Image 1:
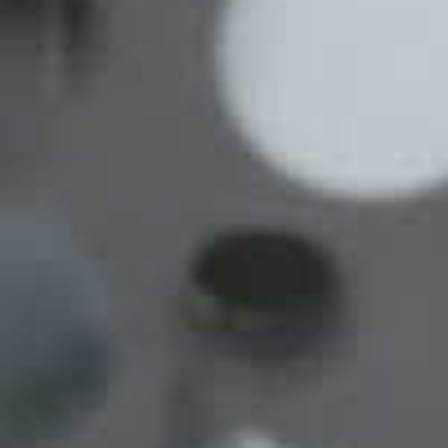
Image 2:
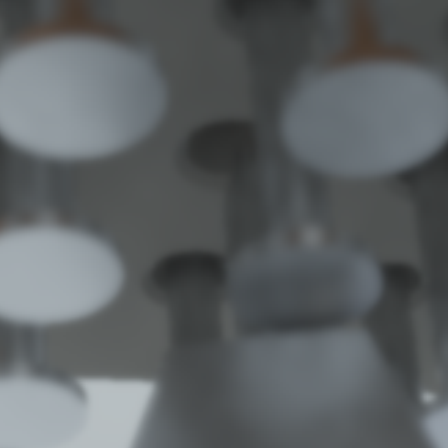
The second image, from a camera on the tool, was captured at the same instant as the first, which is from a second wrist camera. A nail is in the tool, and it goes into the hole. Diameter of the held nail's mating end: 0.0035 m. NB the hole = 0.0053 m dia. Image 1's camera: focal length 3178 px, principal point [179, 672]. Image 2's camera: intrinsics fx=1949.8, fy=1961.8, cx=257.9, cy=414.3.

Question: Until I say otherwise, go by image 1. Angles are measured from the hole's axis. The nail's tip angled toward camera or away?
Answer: toward

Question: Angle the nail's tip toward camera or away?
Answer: away

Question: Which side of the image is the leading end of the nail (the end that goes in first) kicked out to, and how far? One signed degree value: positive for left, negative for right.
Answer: -4.8°

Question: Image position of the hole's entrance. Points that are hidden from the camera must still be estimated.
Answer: [261, 308]

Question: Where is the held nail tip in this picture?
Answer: [226, 312]

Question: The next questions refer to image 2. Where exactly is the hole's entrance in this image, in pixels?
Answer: [229, 155]

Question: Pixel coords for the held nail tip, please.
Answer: [243, 149]

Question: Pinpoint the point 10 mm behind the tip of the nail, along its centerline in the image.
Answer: [258, 275]

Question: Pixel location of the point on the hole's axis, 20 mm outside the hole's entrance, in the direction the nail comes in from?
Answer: [254, 444]

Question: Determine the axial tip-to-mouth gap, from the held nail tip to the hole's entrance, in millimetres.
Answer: 0.2

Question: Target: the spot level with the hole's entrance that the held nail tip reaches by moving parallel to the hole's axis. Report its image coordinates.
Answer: [243, 146]

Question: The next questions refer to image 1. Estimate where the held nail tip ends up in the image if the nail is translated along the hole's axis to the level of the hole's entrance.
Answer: [225, 309]

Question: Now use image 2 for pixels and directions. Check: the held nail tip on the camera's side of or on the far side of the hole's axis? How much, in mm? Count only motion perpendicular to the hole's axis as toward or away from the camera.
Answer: 0.7 mm to the camera's side

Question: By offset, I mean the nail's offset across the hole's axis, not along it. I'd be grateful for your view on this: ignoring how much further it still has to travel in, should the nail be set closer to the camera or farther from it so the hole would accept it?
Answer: farther

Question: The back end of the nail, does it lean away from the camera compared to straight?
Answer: No

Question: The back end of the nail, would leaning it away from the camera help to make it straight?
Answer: Yes
